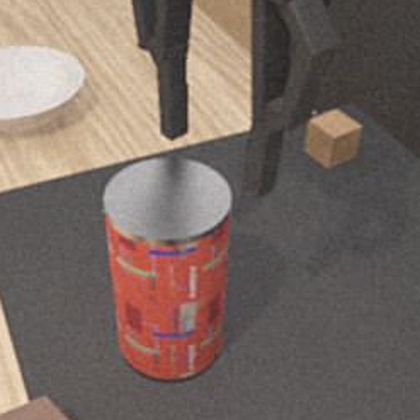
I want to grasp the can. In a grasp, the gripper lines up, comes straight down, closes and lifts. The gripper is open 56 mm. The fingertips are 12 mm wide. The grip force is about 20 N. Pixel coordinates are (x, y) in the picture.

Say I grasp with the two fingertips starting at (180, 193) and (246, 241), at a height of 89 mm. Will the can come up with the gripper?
No.
